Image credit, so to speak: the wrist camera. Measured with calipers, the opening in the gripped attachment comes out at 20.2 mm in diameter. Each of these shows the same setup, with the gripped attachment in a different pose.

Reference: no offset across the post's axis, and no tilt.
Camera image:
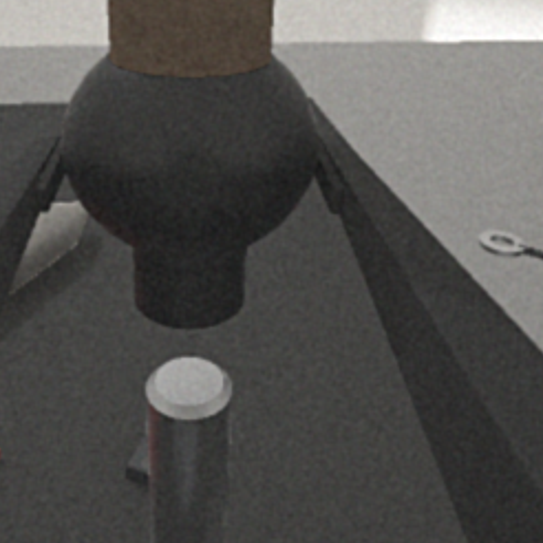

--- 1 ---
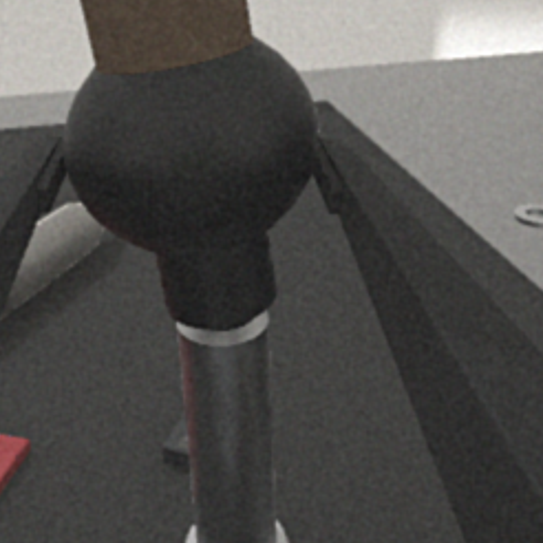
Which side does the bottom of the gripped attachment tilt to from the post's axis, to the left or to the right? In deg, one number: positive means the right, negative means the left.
6
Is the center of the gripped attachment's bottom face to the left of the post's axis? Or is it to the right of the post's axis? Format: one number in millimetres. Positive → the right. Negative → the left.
0.1
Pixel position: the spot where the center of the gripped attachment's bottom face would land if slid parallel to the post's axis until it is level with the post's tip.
(222, 309)
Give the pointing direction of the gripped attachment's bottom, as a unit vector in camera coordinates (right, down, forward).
[0.18, 0.93, 0.31]

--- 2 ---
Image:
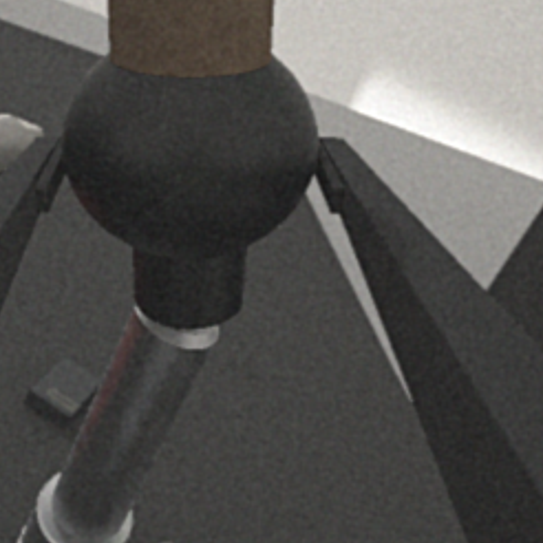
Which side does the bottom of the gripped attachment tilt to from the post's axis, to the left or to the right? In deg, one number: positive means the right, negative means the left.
21
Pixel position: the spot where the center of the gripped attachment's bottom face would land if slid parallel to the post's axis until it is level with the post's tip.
(180, 314)
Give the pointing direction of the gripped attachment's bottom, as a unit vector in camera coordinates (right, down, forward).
[-0.01, 0.93, 0.38]

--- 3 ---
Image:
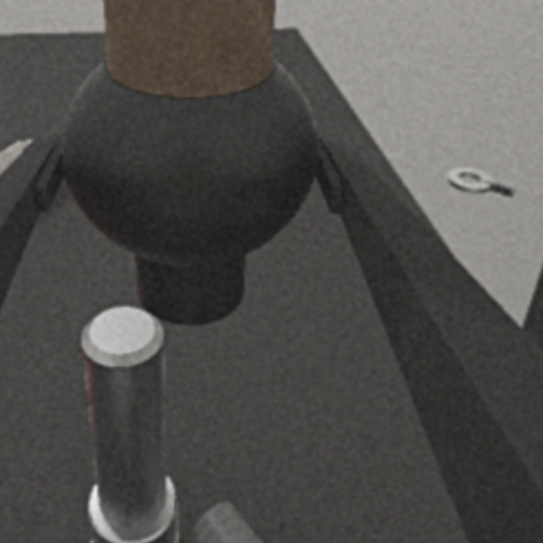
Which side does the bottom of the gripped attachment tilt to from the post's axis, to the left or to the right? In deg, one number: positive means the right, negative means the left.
0
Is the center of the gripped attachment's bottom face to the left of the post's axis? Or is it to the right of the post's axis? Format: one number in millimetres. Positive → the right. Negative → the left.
15.9
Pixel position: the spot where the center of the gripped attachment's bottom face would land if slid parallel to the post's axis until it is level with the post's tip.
(190, 345)
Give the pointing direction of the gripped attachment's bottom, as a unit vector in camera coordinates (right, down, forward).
[0.00, 0.88, 0.48]

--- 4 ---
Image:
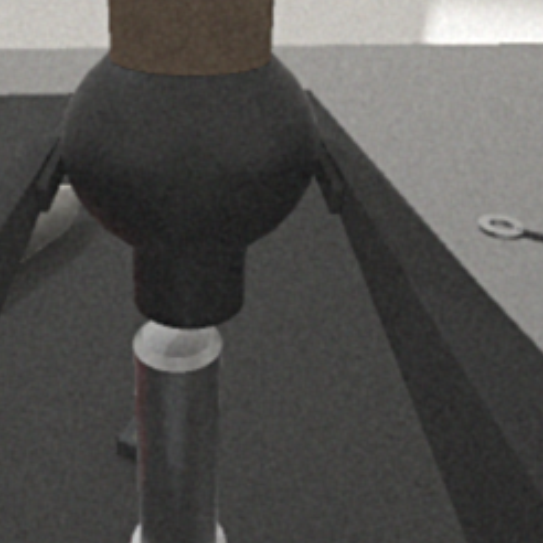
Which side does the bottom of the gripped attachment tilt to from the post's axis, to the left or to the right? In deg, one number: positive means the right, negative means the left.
0
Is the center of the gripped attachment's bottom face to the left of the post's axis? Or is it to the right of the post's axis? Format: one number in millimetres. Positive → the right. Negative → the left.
2.5
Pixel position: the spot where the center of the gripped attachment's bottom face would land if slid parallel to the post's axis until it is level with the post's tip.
(188, 336)
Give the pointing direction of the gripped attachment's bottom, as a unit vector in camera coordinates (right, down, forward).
[-0.01, 0.93, 0.37]

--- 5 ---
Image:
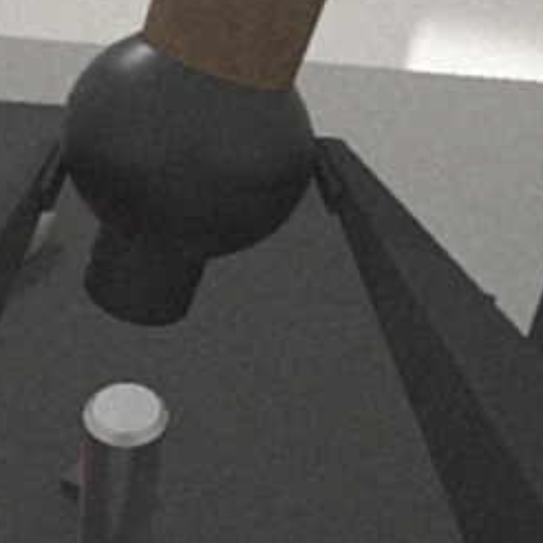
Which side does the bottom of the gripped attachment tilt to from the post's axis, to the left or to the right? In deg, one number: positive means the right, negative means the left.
-12
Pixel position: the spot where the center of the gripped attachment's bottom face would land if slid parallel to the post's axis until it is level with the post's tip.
(126, 413)
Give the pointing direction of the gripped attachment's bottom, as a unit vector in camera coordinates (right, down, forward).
[-0.31, 0.89, 0.33]

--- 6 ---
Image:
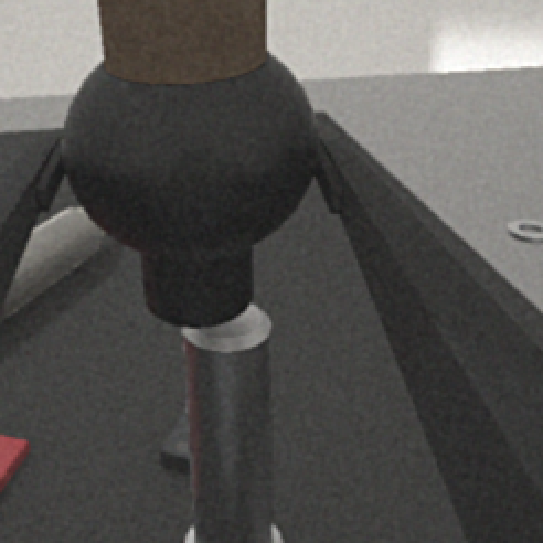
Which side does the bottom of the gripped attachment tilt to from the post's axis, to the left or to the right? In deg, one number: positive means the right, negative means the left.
0
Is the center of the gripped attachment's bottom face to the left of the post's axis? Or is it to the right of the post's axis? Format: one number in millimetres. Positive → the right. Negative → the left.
-5.7
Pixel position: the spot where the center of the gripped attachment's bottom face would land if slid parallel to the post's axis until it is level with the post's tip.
(200, 318)
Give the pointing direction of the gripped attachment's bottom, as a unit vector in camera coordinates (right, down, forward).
[0.05, 0.91, 0.41]

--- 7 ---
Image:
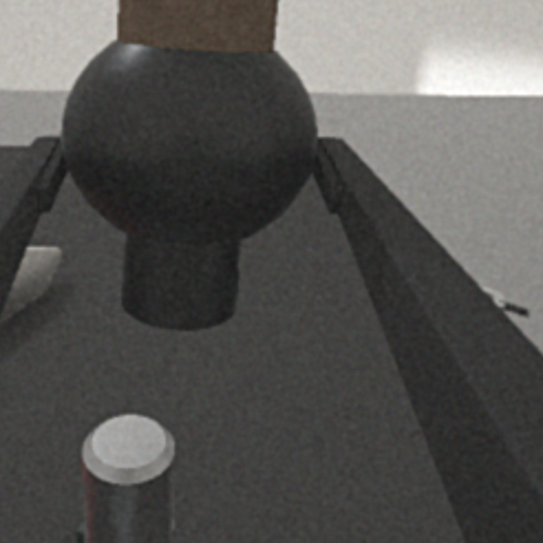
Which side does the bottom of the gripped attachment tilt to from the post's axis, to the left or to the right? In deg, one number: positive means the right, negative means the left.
-2
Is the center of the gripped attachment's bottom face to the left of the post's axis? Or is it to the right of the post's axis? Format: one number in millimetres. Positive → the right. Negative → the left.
10.1
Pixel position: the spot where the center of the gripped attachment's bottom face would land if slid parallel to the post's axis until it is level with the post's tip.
(175, 426)
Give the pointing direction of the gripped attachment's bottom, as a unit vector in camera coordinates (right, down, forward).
[-0.06, 0.98, 0.20]
